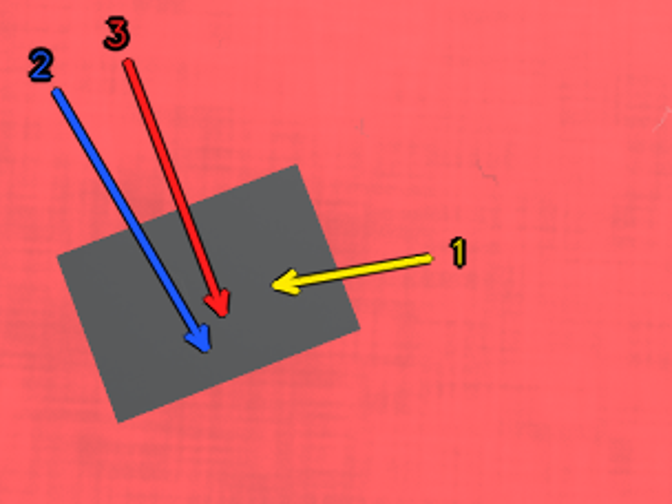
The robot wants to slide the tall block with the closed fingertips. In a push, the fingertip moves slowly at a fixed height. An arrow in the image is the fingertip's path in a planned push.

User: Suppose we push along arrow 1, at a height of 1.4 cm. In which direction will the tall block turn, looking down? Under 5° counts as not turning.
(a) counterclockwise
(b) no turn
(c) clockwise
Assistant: b
